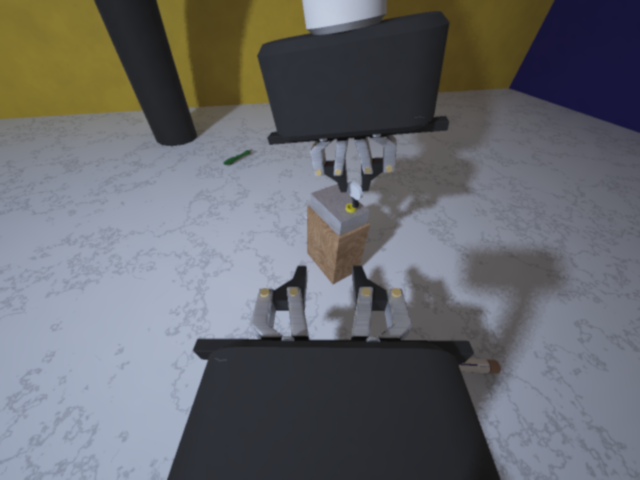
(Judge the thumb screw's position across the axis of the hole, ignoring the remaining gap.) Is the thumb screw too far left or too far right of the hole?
right

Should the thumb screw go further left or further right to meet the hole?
left

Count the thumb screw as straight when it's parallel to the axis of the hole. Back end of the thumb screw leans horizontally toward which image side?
Left

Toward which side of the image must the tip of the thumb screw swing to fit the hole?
Left
